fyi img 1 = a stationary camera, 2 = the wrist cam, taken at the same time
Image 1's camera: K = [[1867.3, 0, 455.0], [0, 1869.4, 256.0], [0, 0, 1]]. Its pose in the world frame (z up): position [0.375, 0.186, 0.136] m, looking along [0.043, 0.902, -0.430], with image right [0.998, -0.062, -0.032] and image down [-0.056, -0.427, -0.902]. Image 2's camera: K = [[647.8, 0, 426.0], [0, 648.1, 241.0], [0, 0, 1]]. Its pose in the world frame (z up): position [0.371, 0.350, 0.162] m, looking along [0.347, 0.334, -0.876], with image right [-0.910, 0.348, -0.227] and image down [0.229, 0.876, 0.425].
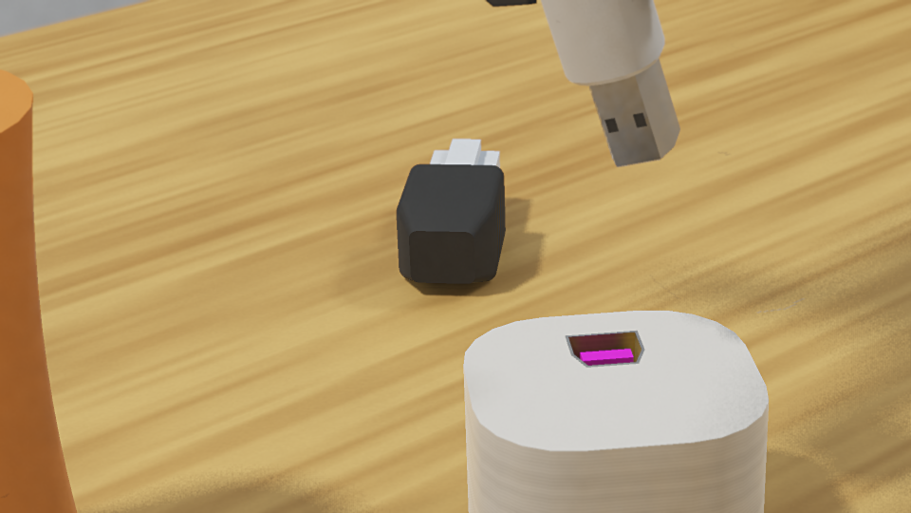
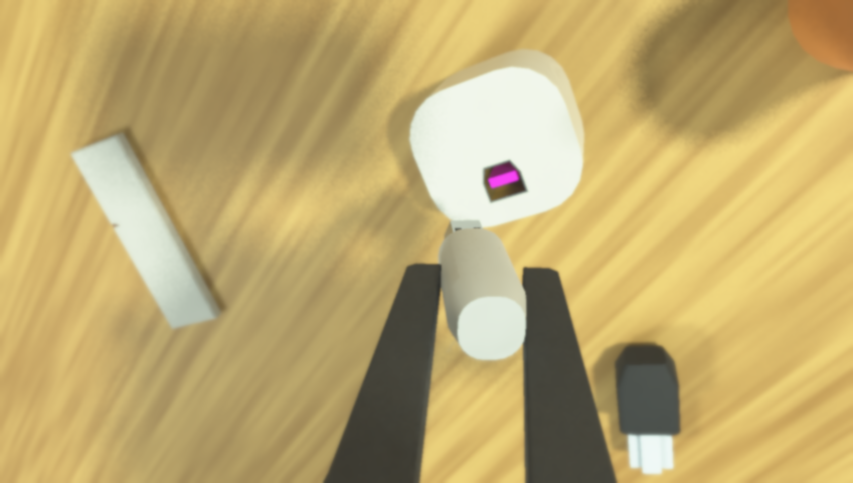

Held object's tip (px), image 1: (644, 150)
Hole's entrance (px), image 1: (606, 349)
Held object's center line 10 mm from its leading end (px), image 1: (621, 77)
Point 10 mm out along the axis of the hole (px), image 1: (607, 278)
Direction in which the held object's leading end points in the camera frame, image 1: [0.32, 0.85, 0.43]
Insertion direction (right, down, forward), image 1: [0.03, 0.90, 0.43]
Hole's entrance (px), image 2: (502, 180)
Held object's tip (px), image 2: (464, 237)
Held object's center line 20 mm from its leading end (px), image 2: (476, 277)
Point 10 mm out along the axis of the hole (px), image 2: (497, 196)
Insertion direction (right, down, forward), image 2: [0.23, -0.42, 0.88]
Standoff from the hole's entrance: 26.5 mm
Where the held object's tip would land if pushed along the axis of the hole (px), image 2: (484, 189)
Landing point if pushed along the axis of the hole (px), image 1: (642, 344)
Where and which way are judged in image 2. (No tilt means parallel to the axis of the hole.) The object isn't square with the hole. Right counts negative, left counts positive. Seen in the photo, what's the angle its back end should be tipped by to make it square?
13°
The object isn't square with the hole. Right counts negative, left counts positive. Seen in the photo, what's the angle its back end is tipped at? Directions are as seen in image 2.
-13°
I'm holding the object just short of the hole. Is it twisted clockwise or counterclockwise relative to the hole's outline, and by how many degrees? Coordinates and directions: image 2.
Clockwise, 22 degrees.
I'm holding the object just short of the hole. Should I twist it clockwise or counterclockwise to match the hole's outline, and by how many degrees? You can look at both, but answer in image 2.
Counterclockwise, 22 degrees.
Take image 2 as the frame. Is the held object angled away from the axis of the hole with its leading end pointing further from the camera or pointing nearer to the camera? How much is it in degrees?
11 degrees further
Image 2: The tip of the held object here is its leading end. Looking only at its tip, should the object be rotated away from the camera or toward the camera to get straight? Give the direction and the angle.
Toward the camera, 11°
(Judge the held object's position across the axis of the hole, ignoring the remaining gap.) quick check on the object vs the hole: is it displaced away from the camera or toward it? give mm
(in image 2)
away from the camera, 3.5 mm
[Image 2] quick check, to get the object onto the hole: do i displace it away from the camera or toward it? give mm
toward the camera, 3.5 mm
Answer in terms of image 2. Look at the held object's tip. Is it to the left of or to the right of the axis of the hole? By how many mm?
3.1 mm left
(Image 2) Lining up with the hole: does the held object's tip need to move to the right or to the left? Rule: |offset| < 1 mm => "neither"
Right
